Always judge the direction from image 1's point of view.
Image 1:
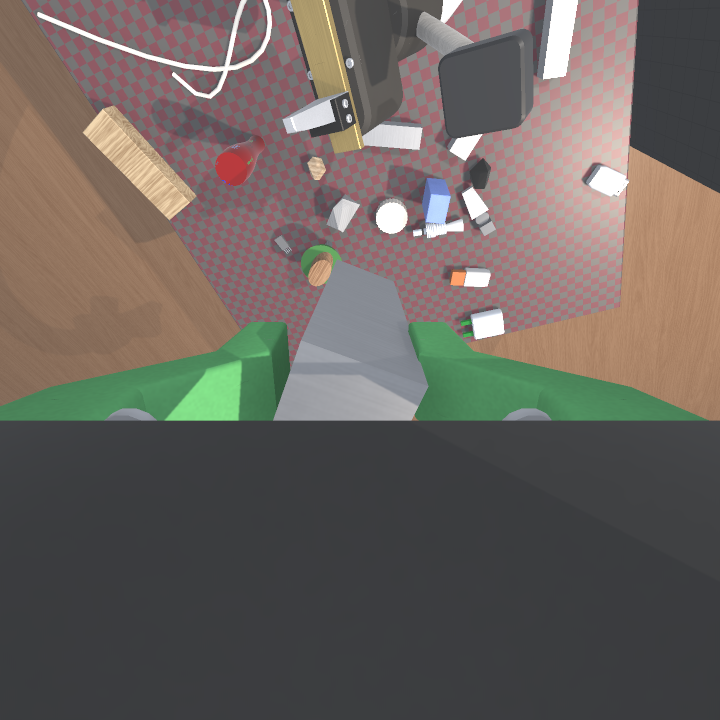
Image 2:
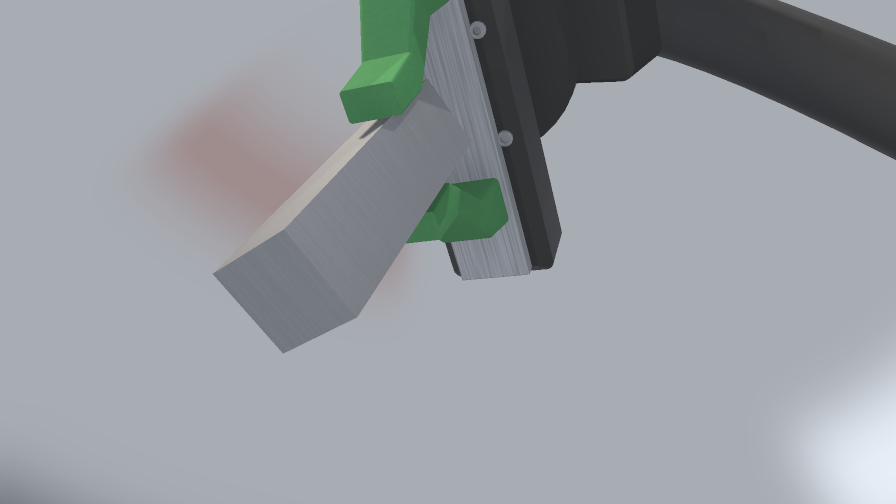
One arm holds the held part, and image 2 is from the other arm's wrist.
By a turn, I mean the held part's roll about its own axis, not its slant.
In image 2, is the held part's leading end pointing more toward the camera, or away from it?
toward
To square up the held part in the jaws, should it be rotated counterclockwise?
yes
